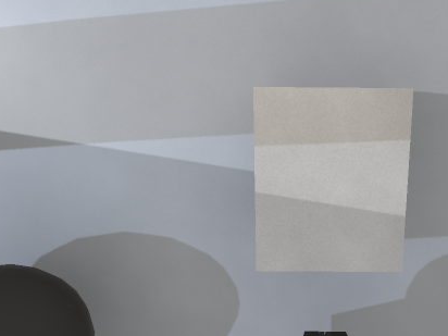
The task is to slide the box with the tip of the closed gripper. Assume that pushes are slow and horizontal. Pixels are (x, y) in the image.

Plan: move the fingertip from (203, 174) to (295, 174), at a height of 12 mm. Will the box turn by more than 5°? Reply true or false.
false

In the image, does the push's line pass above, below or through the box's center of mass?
Through it

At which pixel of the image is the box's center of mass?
(328, 174)

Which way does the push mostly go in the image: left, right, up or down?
right
